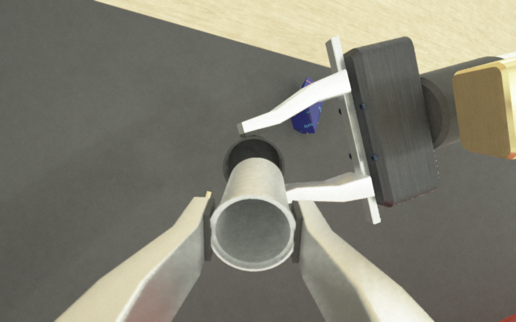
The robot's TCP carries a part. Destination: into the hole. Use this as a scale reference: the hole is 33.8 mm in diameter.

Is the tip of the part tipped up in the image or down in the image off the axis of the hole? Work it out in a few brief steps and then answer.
Tip at (256, 183)
30 mm back along its center line: (254, 212)
If it were straight, that would be at (256, 197)
The difference has a component of 15.3 px down in the image
At about 2.25 px/mm, that's 15.3 / 2.25 = 6.8 mm
Its back end leans asin(6.8 / 30) = 13° that way, so its tip points up in the image
=> Up
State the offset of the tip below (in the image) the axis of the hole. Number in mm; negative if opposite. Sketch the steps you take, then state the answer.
Tip at (256, 183), hole at (253, 167)
Gap along the axis ≈ 15.9 mm
Pushed straight in, it lands at (256, 177)
Its miss has a component of 10.1 px down in the image
Scale that way ≈ 1.67 px/mm
Offset = 10.1 / 1.67 = 6.0 mm
=> 6.0
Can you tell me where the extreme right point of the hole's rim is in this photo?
(282, 167)
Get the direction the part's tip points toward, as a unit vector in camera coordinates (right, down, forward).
[0.03, -0.35, 0.94]
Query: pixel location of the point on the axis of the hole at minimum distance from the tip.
(253, 171)
